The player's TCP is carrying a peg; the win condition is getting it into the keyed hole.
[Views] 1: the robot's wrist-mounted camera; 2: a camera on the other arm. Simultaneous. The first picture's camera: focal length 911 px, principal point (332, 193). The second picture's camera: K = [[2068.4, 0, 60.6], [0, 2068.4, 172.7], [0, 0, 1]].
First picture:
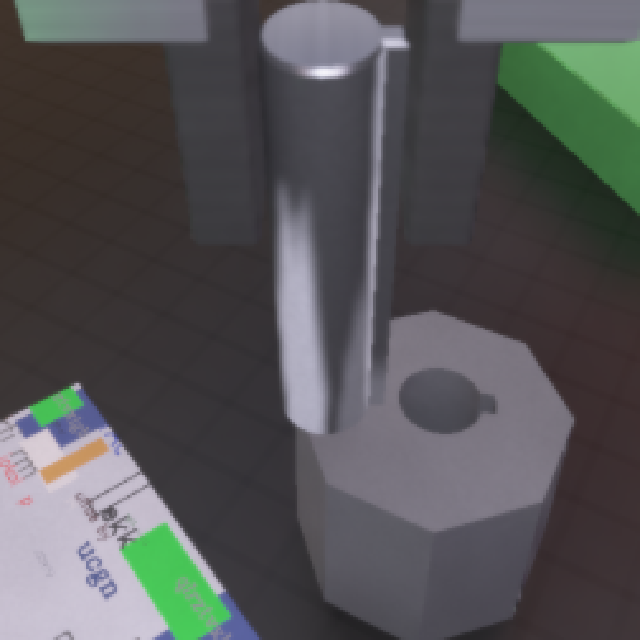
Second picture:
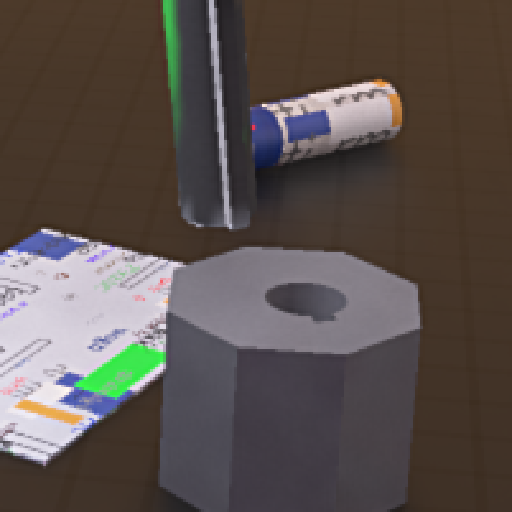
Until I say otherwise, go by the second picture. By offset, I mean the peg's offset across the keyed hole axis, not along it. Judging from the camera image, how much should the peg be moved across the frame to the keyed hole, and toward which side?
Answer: 14.9 mm toward the right
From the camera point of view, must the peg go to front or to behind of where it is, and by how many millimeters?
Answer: To front, 12.7 mm
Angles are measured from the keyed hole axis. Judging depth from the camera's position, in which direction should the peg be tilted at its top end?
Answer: Away from the camera's position
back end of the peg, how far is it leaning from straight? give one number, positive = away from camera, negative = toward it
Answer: -2°
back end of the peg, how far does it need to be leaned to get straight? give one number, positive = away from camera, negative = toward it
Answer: +2°
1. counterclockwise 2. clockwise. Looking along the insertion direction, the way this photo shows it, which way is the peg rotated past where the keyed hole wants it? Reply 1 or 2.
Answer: 1
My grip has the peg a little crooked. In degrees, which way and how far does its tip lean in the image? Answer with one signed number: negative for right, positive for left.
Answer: -7°
